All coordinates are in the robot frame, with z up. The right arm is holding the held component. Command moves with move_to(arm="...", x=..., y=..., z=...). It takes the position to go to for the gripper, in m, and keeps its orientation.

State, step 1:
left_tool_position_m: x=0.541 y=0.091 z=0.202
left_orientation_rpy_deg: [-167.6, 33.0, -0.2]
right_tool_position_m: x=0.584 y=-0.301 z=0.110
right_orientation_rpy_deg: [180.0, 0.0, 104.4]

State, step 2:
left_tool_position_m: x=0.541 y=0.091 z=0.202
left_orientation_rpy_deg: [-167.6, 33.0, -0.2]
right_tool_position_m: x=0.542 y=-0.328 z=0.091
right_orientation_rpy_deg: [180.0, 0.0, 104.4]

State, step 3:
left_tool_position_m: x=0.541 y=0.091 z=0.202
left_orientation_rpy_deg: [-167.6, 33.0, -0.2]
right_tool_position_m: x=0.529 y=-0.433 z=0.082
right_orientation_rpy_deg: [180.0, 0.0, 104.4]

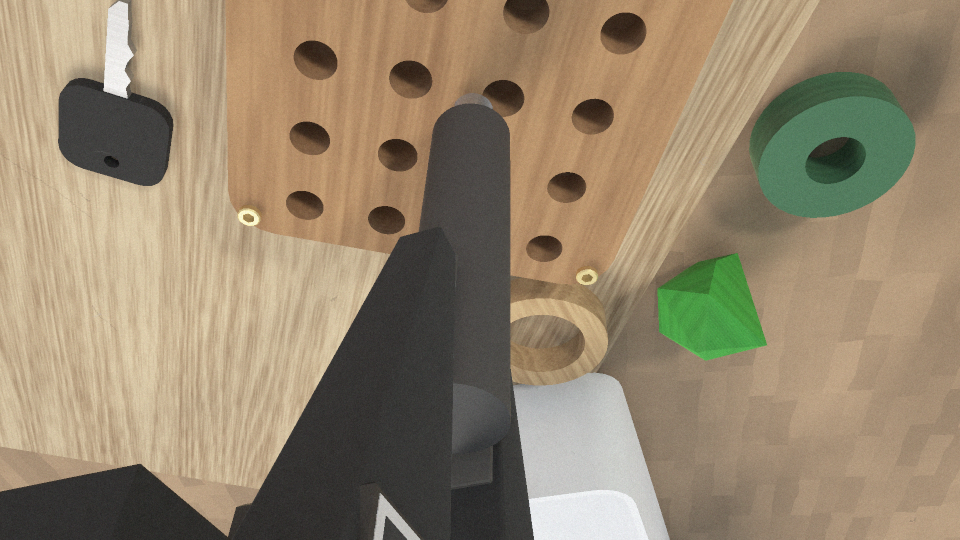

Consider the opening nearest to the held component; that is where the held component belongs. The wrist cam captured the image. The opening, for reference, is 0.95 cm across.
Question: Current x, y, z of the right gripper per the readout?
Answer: x=0.529 y=-0.433 z=0.082
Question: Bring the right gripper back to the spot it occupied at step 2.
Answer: move_to(arm="right", x=0.542, y=-0.328, z=0.091)
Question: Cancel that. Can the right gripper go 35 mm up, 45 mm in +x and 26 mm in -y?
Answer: move_to(arm="right", x=0.574, y=-0.459, z=0.117)
